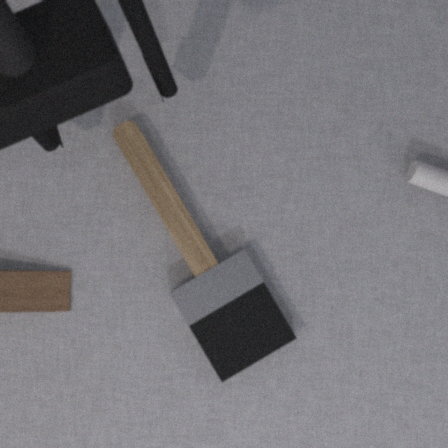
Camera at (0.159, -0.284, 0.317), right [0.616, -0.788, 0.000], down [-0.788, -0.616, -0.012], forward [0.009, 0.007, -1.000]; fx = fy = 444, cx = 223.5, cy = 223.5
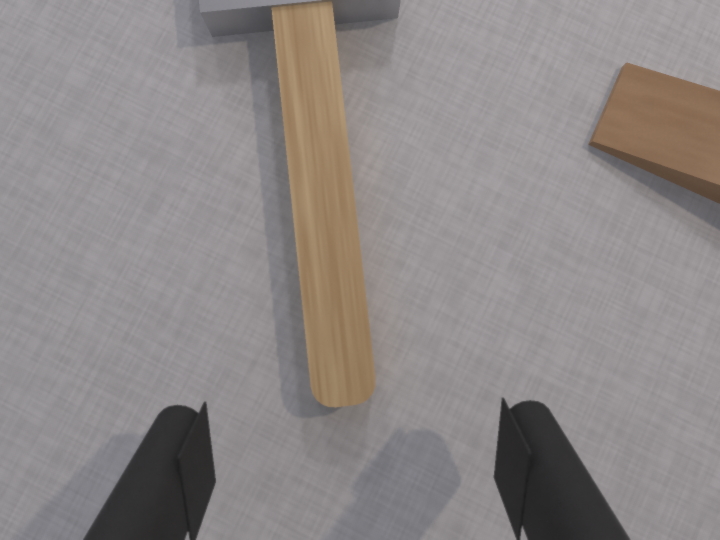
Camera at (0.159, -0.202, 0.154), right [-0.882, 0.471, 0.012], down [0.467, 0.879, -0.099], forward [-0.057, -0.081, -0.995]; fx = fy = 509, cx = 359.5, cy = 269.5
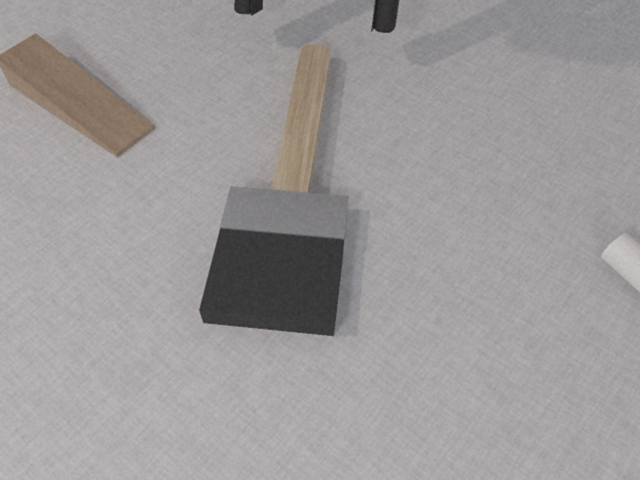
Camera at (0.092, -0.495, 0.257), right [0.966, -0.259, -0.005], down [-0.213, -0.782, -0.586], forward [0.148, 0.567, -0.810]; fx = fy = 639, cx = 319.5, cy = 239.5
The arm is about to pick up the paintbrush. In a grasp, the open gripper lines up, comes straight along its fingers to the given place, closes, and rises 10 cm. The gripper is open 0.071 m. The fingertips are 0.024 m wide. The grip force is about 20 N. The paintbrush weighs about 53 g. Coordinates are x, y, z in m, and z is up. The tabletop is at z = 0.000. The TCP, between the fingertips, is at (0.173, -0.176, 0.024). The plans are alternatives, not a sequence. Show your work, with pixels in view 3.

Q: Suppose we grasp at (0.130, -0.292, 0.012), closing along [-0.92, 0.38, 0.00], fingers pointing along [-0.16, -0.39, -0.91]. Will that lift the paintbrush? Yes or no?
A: Open fingertips: (220, 186) and (361, 200)
Their height above the table: 0.012 m
Way in: clear.
The fingers overlap it by 0.006 m from their tips.
Width at the pads: 0.059 m
Once gripped, the pads press on it head-on.
Weight: about 53 g
Center of mass: (289, 201)
The pads can hold that.
Answer: Yes

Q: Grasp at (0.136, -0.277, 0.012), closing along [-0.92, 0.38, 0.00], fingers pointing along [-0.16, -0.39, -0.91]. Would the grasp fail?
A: Open fingertips: (227, 161) and (364, 174)
Their height above the table: 0.012 m
Way in: clear.
The fingers overlap it by 0.006 m from their tips.
Width at the pads: 0.017 m
Once gripped, the pads press on it head-on.
Weight: about 53 g
Center of mass: (289, 201)
The pads can hold that.
Answer: No.

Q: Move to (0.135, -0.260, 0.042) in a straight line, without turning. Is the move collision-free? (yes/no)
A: Path of the gripper's tip: (314, 20) to (282, 102)
Height above the table: 0.024 m to 0.042 m
Nothing is in the way.
Answer: yes

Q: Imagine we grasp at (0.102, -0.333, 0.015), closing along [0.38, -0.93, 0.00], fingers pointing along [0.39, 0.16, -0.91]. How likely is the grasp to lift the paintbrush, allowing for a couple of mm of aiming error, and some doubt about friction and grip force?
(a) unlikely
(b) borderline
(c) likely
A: Open fingertips: (211, 217) and (298, 321)
Their height above the table: 0.015 m
Way in: clear.
The fingers overlap it by 0.002 m from their tips.
They meet a corner or a slope.
That's too steep for friction to hold.
Answer: a

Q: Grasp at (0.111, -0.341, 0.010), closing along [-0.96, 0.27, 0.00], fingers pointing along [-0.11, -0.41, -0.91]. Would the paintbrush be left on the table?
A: Open fingertips: (197, 283) and (353, 284)
Their height above the table: 0.010 m
Way in: clear.
The fingers overlap it by 0.008 m from their tips.
Width at the pads: 0.061 m
Once gripped, the pads press on it about 10° from head-on.
Weight: about 53 g
Center of mass: (289, 201)
The pads can hold that.
Answer: No.

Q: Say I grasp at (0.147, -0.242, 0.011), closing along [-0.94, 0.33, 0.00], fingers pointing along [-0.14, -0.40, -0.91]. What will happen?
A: Open fingertips: (235, 116) and (364, 122)
Their height above the table: 0.011 m
Way in: clear.
The fingers overlap it by 0.007 m from their tips.
Width at the pads: 0.017 m
Once gripped, the pads press on it head-on.
Weight: about 53 g
Center of mass: (289, 201)
The pads can hold that.
Answer: It's held firmly, and lifts cleanly.

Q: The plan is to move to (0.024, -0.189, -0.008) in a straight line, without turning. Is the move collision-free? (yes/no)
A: Path of the gripper's tip: (314, 20) to (77, 122)
Height above the table: 0.024 m to -0.008 m
After 0.036 m, a finger hits the paintbrush at (322, 47).
Answer: no

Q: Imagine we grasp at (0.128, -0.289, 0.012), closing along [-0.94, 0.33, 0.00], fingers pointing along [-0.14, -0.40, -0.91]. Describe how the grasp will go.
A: Open fingertips: (216, 184) and (356, 192)
Their height above the table: 0.012 m
Way in: clear.
The fingers overlap it by 0.006 m from their tips.
Width at the pads: 0.039 m
Once gripped, the pads press on it head-on.
Weight: about 53 g
Center of mass: (289, 201)
The pads can hold that.
Answer: It's held firmly, and lifts cleanly.
